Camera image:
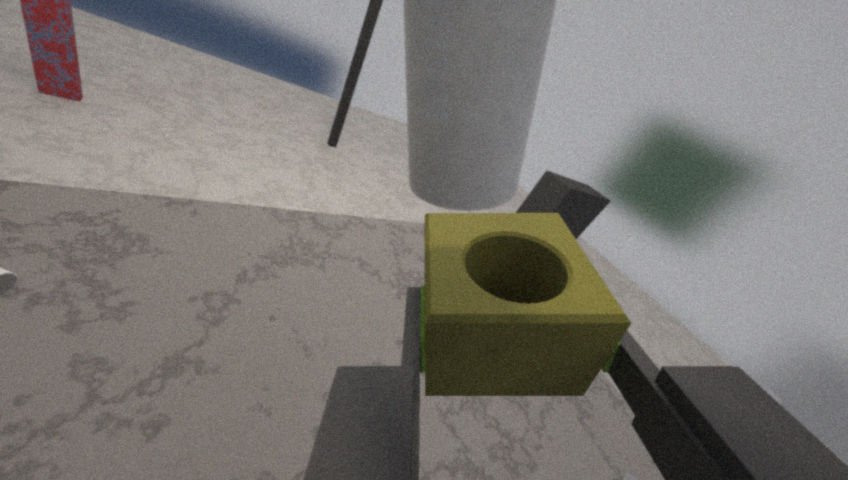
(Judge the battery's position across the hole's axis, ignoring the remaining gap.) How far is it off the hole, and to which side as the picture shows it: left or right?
13.8 mm to the left
